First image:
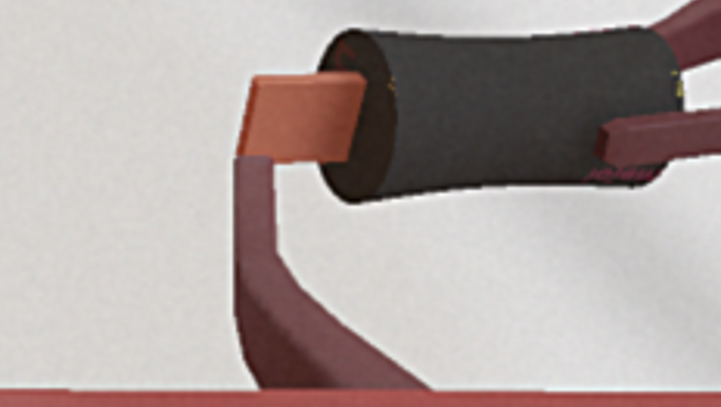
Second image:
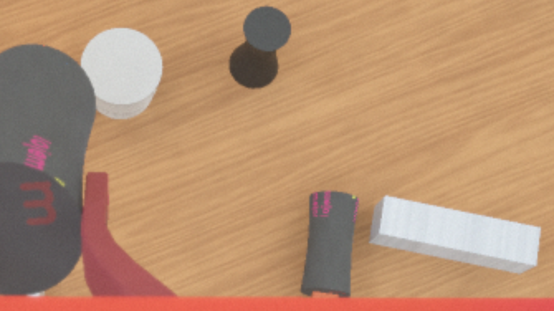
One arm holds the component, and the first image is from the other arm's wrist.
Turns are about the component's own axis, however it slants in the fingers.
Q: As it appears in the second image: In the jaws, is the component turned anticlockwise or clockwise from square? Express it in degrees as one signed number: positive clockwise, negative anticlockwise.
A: -6

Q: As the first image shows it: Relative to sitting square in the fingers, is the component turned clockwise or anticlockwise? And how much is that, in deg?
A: Clockwise, 6 degrees

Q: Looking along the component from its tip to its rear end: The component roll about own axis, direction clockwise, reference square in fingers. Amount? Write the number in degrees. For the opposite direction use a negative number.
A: 6
